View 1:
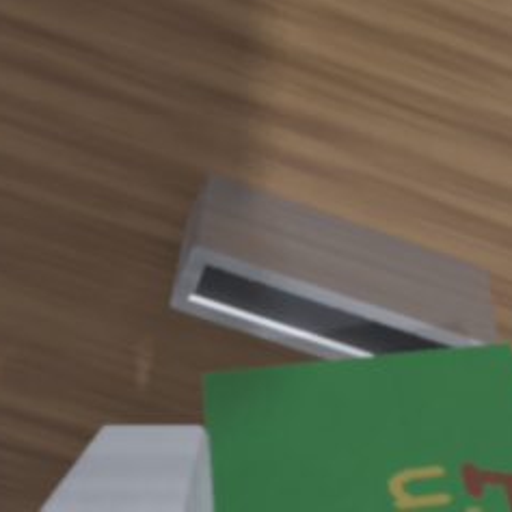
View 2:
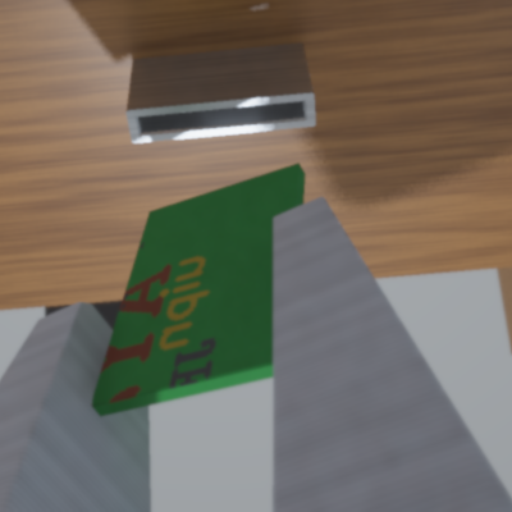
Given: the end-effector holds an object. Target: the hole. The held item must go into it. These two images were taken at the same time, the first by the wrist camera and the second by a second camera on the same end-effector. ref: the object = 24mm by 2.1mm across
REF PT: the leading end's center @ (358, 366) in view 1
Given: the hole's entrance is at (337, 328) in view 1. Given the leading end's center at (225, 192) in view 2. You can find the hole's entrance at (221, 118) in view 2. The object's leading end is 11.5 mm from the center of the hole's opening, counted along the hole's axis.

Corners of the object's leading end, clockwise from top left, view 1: (201, 371), (509, 340), (508, 361), (203, 393)
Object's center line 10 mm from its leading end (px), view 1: (377, 456)
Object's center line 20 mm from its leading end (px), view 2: (203, 303)
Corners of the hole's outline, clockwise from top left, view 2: (137, 118), (303, 102), (304, 118), (140, 134)
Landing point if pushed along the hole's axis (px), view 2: (222, 139)
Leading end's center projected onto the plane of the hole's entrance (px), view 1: (357, 289)
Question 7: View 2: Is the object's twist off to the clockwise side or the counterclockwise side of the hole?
counterclockwise
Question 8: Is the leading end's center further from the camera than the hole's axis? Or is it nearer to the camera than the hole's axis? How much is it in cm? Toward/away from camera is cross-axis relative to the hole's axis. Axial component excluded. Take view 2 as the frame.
0.41 cm further
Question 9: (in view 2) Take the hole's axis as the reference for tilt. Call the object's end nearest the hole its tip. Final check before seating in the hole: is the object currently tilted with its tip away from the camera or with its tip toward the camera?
It is tilted with its tip 2° away from the camera.
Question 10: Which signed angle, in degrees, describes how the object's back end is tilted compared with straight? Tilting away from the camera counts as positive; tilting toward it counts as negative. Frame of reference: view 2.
-2°
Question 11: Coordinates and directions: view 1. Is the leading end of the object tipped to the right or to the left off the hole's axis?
Left
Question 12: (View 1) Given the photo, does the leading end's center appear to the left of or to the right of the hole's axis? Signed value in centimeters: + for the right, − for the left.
+0.17
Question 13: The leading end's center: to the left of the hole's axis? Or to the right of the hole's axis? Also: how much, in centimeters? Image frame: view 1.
0.17 cm right
